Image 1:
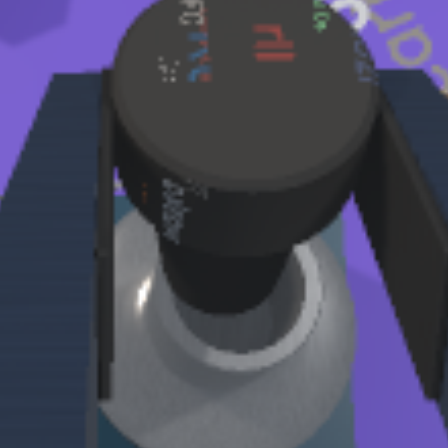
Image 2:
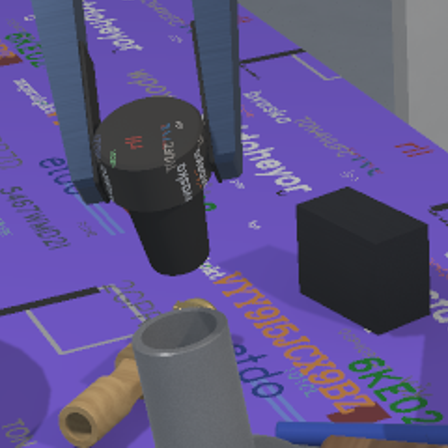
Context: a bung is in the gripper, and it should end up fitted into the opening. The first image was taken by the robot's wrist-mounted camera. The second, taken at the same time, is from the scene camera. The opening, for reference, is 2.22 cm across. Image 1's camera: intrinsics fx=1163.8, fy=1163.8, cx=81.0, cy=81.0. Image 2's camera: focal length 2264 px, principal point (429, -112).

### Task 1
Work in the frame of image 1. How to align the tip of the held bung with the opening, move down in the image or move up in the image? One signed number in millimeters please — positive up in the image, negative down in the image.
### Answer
-0.2
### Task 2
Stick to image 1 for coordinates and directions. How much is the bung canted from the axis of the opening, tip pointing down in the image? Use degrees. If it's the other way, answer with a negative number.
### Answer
18
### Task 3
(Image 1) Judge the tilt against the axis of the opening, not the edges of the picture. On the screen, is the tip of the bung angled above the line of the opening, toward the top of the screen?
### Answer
No
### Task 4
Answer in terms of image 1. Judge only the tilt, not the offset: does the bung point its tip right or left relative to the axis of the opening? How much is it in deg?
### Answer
0°
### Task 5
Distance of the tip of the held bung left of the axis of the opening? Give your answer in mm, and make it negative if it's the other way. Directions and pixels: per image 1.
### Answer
4.7
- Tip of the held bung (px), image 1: (221, 260)
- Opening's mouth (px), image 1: (238, 285)
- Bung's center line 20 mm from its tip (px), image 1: (229, 191)
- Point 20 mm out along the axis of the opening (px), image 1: (250, 265)
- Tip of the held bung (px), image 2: (179, 254)
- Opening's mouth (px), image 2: (179, 330)
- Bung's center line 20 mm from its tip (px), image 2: (165, 202)
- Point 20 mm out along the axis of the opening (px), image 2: (165, 267)
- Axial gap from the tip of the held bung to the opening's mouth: 23.4 mm
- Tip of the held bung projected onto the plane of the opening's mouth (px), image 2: (195, 327)
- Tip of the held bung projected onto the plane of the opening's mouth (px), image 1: (209, 284)
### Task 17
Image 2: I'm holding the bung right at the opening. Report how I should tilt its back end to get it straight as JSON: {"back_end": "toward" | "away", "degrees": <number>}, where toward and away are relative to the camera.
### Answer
{"back_end": "away", "degrees": 18}
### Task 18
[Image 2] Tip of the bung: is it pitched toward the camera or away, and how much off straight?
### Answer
Away, 18°
